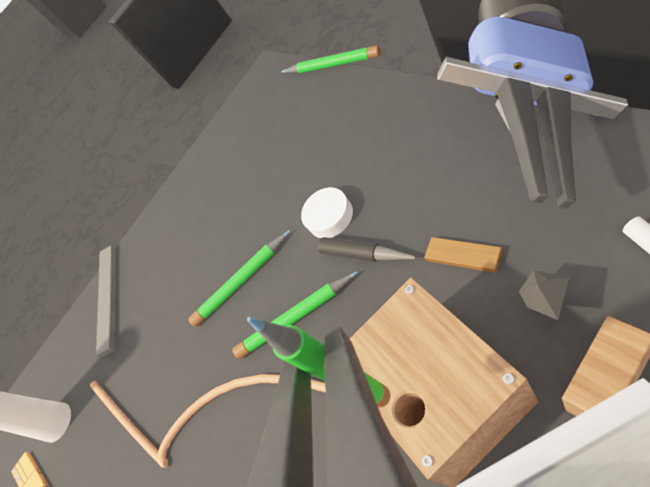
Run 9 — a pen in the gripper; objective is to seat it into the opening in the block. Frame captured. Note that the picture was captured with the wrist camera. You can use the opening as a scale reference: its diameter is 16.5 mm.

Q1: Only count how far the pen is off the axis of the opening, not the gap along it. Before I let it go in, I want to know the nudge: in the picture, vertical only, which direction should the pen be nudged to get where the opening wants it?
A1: Up
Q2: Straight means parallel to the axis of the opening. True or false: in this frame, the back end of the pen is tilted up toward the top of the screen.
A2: False
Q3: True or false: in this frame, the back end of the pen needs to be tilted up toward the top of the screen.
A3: True
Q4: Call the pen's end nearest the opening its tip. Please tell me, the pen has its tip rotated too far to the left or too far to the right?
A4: Too far to the left.
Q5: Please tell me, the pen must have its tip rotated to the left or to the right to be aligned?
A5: To the right.
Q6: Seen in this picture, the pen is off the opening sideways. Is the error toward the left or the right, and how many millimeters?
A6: Toward the right, 1.5 mm
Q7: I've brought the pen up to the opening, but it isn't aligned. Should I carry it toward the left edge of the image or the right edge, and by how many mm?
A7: The left edge, 1.5 mm
